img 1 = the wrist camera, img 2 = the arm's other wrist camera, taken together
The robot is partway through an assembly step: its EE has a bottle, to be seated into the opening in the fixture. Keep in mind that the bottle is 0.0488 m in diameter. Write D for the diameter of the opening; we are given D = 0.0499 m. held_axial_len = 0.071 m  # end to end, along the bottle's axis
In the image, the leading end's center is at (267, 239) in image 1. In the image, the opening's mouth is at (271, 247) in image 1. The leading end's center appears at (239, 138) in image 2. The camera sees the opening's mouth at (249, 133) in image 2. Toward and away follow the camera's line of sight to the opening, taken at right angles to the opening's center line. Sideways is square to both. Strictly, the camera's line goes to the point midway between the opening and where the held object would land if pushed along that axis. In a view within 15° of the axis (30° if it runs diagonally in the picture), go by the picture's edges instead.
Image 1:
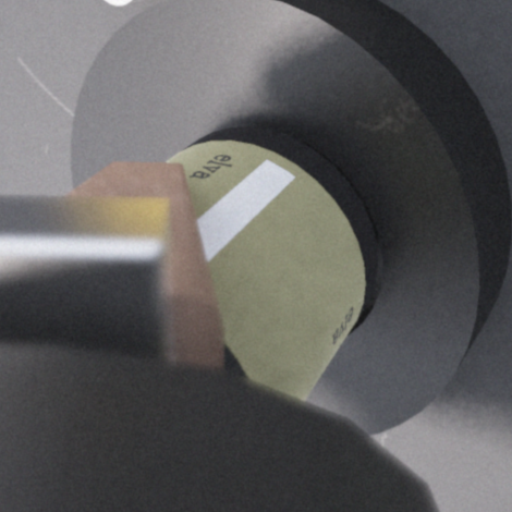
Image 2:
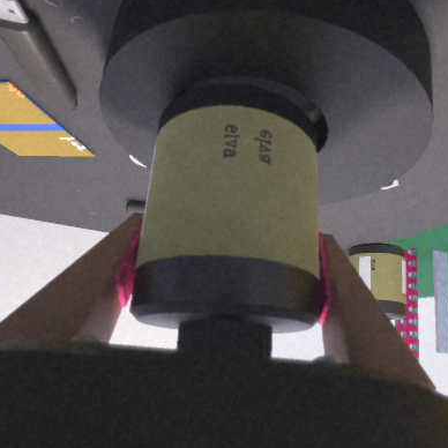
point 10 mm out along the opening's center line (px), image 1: (246, 268)
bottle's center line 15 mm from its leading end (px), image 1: (231, 277)
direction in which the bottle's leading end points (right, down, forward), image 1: [0.52, -0.59, 0.62]
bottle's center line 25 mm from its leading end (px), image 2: (234, 209)
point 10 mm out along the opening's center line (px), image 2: (246, 161)
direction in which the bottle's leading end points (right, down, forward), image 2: [0.03, -0.95, 0.32]
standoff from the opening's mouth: 0.0023 m
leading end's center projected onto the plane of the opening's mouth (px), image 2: (239, 131)
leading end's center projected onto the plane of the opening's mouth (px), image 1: (272, 235)
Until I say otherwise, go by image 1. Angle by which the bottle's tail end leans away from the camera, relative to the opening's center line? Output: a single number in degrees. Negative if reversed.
-1
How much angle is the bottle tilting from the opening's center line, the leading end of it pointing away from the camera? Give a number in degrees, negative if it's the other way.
1
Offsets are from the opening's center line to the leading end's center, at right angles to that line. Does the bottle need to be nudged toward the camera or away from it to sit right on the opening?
Away from it
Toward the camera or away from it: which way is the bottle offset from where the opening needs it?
Toward
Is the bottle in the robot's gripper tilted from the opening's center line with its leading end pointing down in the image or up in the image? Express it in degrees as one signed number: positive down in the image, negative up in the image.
-5
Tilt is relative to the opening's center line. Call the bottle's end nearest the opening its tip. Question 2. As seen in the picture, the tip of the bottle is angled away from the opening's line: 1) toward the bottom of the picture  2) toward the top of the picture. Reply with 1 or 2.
2
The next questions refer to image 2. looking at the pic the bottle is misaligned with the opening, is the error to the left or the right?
to the left
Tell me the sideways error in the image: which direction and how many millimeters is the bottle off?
Left, 3.0 mm
